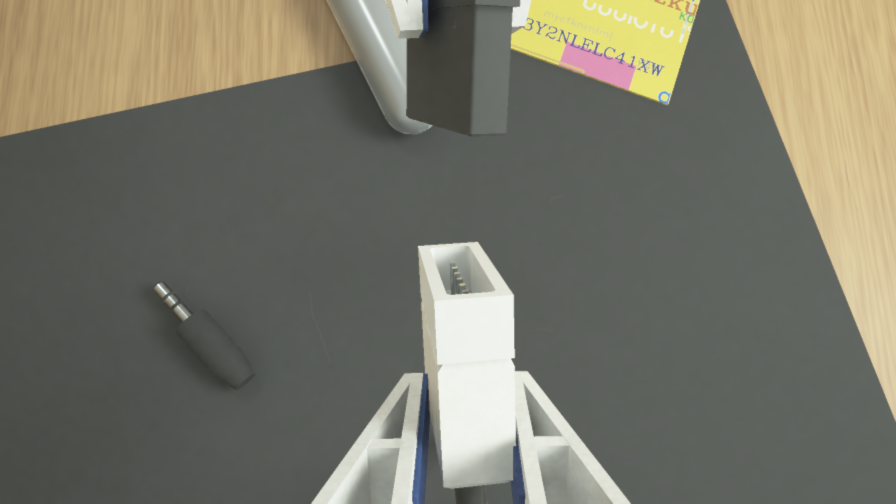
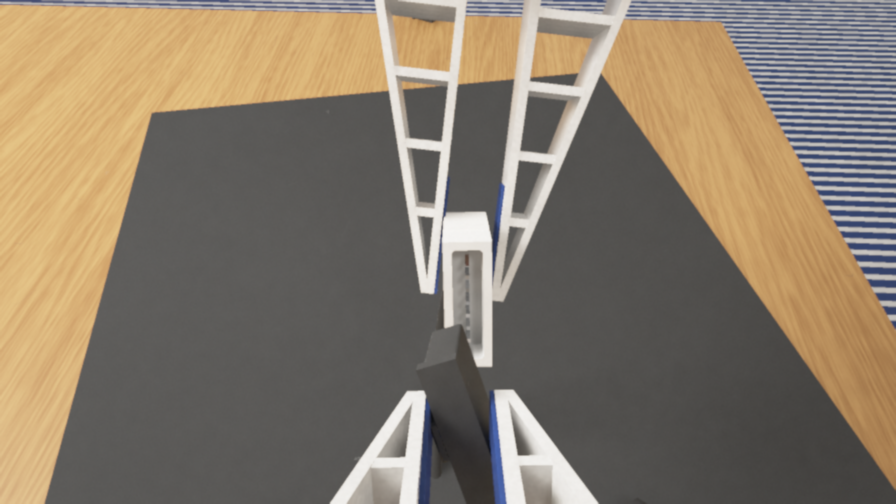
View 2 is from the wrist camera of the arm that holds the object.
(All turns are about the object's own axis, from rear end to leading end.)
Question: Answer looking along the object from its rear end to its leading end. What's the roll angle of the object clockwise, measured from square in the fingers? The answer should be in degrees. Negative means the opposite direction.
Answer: -18

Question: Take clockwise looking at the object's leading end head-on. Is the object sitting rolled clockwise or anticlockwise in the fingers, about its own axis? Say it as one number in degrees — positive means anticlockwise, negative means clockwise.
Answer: -18

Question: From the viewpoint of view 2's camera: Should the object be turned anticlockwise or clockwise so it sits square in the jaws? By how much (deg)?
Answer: Clockwise, 18 degrees

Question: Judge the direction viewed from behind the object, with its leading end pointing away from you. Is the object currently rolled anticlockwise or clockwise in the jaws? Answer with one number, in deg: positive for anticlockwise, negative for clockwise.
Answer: 18
